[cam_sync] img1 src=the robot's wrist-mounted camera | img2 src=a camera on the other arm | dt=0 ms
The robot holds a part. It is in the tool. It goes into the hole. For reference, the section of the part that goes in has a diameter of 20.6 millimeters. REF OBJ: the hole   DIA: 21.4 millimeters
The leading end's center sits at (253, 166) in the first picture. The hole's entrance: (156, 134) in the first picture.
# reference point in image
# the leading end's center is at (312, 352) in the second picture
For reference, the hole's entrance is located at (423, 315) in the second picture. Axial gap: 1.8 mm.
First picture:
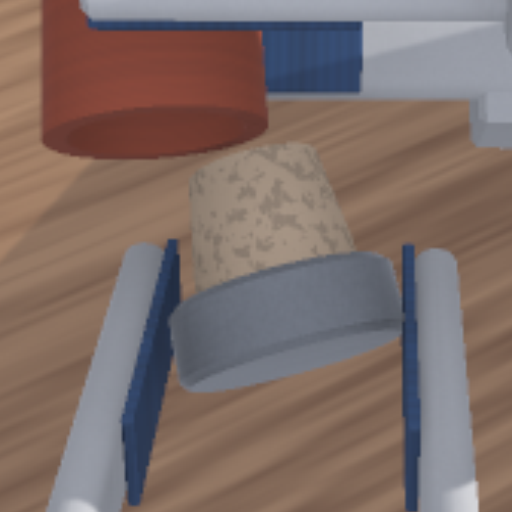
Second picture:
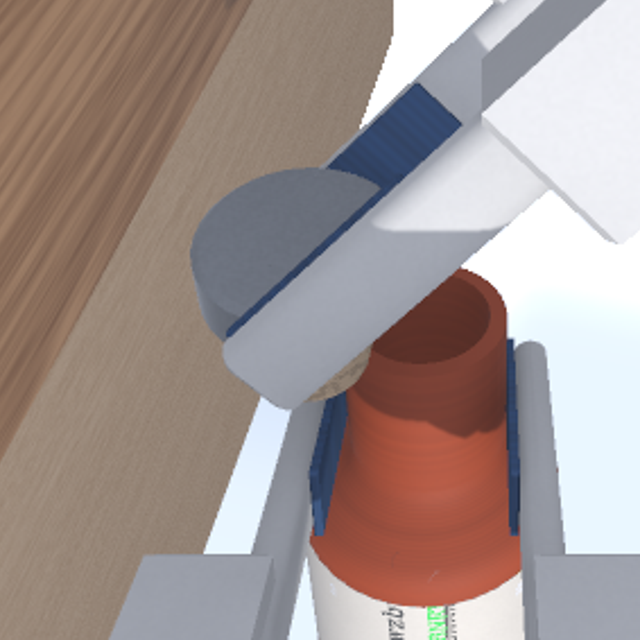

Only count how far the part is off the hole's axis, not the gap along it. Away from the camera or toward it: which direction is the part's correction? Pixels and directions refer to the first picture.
Toward the camera.

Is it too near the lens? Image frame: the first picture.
No

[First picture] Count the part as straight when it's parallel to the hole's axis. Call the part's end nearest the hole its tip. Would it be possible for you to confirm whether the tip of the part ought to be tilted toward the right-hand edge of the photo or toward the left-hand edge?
It ought to be tilted toward the right-hand edge.

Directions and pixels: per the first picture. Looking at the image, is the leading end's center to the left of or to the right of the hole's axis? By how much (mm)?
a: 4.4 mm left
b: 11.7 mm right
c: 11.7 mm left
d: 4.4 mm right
b

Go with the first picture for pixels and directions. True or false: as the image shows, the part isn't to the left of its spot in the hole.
True

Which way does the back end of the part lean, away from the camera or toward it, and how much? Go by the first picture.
Toward the camera, 4 degrees.

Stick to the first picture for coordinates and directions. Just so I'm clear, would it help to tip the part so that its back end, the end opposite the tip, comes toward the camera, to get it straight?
No
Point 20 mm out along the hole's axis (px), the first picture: (163, 309)
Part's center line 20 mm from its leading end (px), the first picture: (287, 321)
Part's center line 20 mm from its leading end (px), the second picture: (303, 259)
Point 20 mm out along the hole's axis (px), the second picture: (419, 212)
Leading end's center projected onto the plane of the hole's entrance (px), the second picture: (313, 361)
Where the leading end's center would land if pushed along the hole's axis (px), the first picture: (252, 153)

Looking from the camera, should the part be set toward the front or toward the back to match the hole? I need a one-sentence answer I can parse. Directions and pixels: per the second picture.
It should be set toward the back.

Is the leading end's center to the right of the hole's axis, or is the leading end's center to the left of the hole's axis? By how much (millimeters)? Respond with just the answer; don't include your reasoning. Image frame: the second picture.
Left, 17.4 mm
